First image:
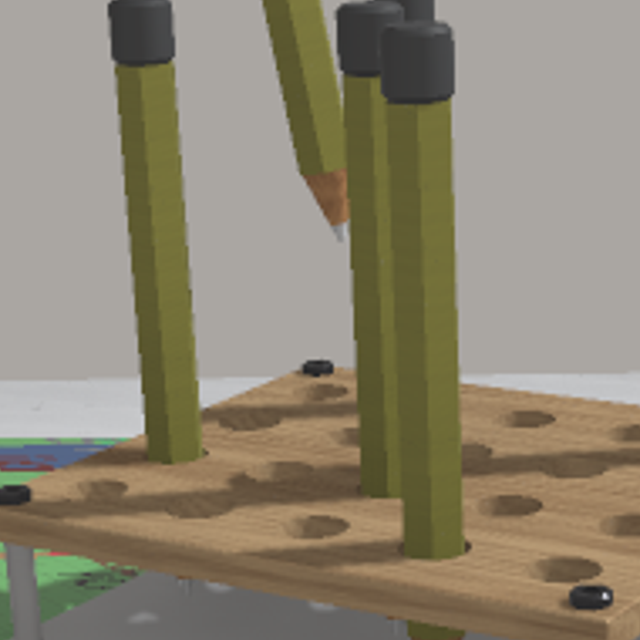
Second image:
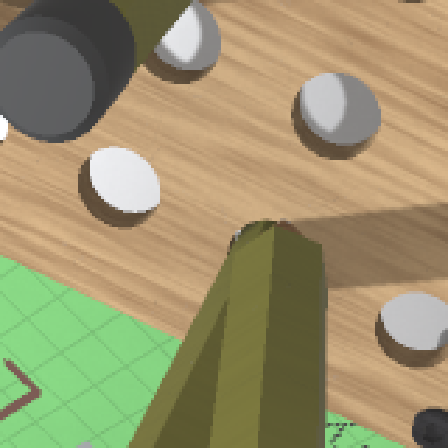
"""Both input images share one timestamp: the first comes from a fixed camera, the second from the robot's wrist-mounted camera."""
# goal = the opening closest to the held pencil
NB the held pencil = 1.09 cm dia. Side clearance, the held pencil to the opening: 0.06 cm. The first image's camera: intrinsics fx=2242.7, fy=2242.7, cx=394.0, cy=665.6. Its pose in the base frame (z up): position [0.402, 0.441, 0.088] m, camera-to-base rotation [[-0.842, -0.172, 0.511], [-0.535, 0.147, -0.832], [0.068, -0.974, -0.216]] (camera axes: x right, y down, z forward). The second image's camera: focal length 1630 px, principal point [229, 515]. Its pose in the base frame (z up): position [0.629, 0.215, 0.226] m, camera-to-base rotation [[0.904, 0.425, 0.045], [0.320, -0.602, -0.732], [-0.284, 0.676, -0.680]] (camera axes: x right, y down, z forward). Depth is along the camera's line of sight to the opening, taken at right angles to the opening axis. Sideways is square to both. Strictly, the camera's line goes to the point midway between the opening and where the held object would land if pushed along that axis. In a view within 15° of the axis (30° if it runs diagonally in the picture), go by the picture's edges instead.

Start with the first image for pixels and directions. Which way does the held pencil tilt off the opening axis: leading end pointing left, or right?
Right

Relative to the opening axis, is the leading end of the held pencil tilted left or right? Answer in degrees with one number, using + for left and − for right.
-9

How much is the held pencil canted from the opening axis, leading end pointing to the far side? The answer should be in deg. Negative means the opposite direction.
-1

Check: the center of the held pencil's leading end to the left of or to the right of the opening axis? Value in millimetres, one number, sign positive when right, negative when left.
0.0

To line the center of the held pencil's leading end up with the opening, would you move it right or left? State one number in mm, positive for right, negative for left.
0.0

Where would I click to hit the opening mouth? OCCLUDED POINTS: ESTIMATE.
[352, 436]

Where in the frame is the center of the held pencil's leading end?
[342, 241]

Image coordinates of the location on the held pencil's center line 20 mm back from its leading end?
[318, 130]

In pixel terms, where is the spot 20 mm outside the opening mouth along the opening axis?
[346, 331]

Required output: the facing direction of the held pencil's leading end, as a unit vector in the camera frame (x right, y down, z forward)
[0.20, 0.91, 0.35]

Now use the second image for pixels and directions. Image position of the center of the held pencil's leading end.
[284, 223]

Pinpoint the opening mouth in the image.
[336, 116]

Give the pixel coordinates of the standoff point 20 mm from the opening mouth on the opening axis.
[309, 172]

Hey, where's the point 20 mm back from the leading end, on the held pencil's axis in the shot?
[279, 299]

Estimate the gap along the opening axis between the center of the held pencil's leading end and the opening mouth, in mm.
36.4 mm

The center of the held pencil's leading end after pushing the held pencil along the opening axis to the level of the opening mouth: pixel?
[335, 114]

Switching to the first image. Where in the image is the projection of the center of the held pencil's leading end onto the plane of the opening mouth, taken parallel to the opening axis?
[352, 437]

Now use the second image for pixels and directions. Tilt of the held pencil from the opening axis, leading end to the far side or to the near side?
Far side

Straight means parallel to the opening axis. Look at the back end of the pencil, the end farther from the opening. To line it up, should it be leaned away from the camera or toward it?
Away
